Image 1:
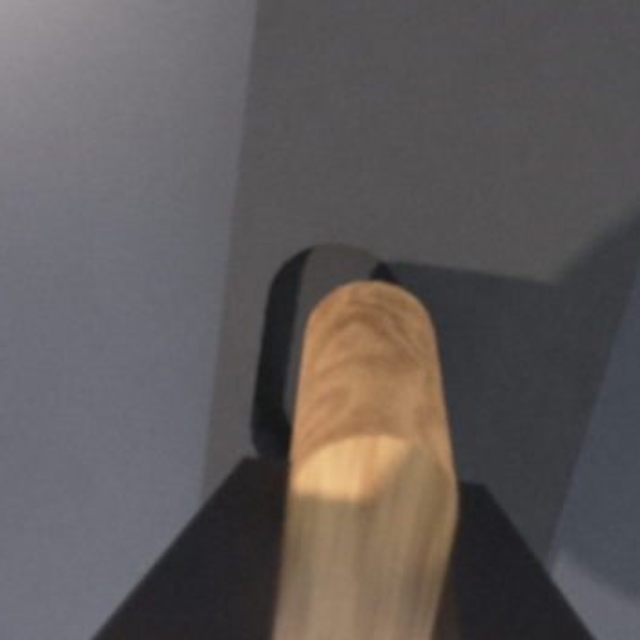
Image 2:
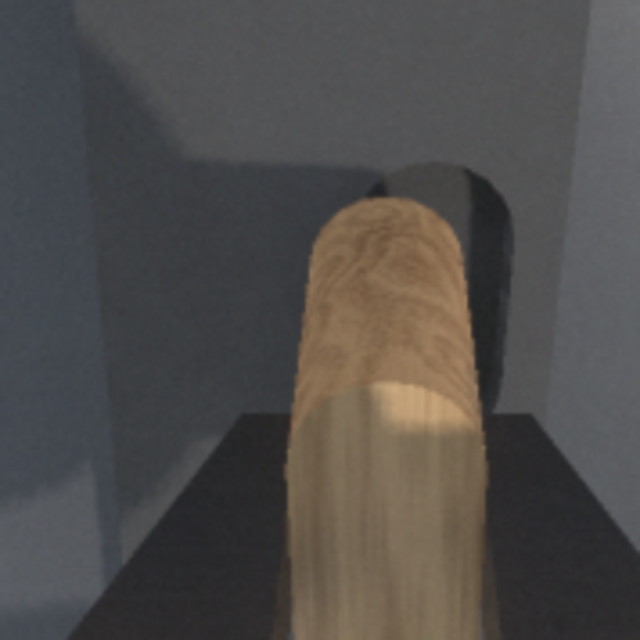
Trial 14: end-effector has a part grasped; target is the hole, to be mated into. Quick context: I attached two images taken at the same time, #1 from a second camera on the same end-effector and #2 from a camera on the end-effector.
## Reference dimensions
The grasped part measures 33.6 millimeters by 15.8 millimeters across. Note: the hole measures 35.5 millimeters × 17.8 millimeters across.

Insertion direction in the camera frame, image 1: [0.00, -0.52, 0.85]
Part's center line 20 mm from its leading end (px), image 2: (386, 444)
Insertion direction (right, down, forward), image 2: [0.00, -0.52, 0.85]
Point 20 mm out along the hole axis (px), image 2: (434, 402)
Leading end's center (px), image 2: (386, 345)
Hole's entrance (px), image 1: (324, 371)

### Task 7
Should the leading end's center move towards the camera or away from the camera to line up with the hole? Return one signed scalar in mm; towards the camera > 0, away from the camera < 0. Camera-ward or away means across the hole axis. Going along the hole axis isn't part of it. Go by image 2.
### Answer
-0.4

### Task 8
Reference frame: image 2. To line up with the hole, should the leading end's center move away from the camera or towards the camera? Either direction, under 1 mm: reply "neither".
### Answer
neither

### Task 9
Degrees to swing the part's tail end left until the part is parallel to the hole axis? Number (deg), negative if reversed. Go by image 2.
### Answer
0

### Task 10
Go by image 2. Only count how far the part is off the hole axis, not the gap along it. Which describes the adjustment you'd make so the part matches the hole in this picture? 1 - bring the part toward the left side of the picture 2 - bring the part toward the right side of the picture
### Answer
2

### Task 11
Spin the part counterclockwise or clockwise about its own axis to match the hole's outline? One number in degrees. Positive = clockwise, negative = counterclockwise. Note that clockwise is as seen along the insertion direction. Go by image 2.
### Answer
+2

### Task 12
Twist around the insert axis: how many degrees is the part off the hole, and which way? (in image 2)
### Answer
2°, counterclockwise
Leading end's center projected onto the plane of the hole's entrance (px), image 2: (386, 311)
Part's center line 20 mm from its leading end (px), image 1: (359, 488)
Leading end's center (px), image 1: (359, 406)
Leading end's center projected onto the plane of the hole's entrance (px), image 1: (359, 377)

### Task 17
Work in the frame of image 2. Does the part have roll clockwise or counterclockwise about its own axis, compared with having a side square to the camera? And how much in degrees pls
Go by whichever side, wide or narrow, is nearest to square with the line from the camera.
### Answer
0 degrees
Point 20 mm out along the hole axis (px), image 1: (320, 445)
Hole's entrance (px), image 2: (428, 313)

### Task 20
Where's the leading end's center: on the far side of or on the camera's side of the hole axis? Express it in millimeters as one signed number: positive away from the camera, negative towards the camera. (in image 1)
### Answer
+0.7

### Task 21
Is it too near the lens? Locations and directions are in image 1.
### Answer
No

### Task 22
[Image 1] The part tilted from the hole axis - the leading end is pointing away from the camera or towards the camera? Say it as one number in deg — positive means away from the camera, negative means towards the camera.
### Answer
0

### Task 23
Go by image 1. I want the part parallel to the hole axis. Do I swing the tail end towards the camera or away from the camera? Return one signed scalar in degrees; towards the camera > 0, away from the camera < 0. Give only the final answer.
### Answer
0
